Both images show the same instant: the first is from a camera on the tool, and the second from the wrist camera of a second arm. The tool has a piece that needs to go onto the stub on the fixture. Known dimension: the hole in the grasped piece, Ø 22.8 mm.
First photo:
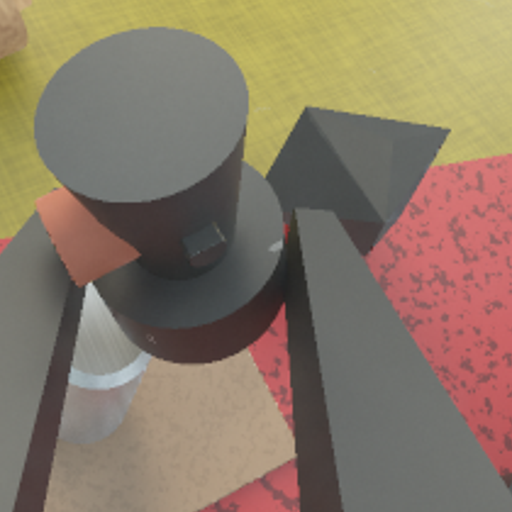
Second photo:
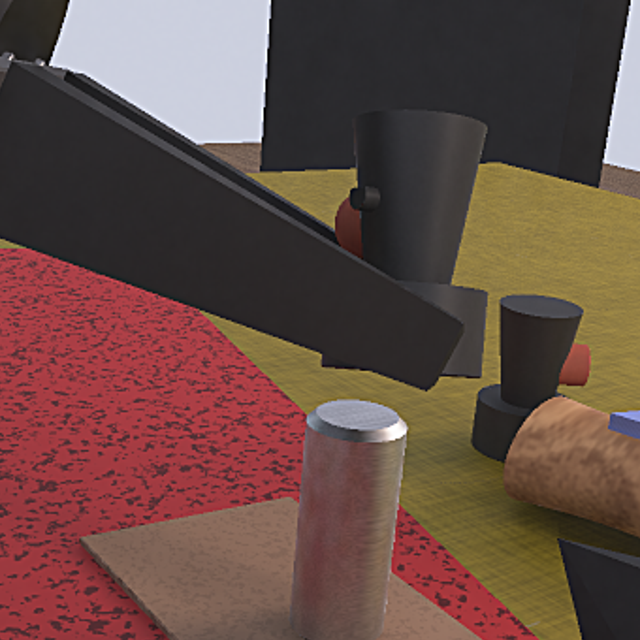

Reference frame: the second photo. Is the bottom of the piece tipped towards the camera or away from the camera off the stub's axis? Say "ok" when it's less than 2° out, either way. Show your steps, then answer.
If it were straight, the piece would be seen about 72° from end-on
It's seen about 90° from end-on
Its rear end leans 90 - 72 = 18° away from the camera, so its bottom points towards the camera
=> towards
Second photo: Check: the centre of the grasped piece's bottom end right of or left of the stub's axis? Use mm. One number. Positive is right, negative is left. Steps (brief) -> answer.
Bottom at [400, 372], stub at [357, 414]
Gap along the axis ≈ 15.0 mm
Pushed straight on, it lands at [392, 442]
Its miss has a component of 37.6 px right
Scale that way ≈ 4.82 px/mm
Offset = 37.6 / 4.82 = 7.8 mm
=> 7.8
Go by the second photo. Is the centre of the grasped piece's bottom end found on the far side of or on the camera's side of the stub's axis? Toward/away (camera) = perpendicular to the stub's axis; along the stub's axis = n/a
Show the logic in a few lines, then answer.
The second photo: bottom at [400, 372], stub at [357, 414]
The first photo: bottom at [197, 276], stub at [100, 327]
Let g be the gap along the axis, d the offset away from the second photo's camera, and s the offset to the right in the second photo
s ≈ 7.8 mm
In the second photo it looks 9.0 mm out along the axis: 0.94 g + 0.35 d - 0.01 s = 9.0
In the first photo it looks 14.4 mm across the axis (right is positive): -1.0 d + 0.04 s = 14.4
Solving: g = 14.9 mm, d = -14.1 mm
=> camera's side
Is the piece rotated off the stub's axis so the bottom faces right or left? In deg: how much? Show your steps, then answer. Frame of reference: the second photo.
Bottom at [400, 372]
30 mm back along its center line: [412, 220]
If it were straight, that would be at [417, 222]
The difference has a component of 5.1 px left
At about 5.21 px/mm, that's 5.1 / 5.21 = 1.0 mm
Its rear end leans asin(1.0 / 30) = 2° that way, so its bottom points right
=> 2° right
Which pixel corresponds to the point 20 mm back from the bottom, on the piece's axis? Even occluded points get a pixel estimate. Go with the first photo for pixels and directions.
[178, 221]
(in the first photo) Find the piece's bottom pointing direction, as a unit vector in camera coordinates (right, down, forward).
[0.12, 0.54, 0.84]
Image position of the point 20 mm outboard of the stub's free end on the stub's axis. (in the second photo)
[366, 324]
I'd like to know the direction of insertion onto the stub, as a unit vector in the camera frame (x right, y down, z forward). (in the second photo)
[-0.08, 0.92, 0.38]
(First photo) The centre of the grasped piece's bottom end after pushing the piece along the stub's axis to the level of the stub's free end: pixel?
[182, 306]
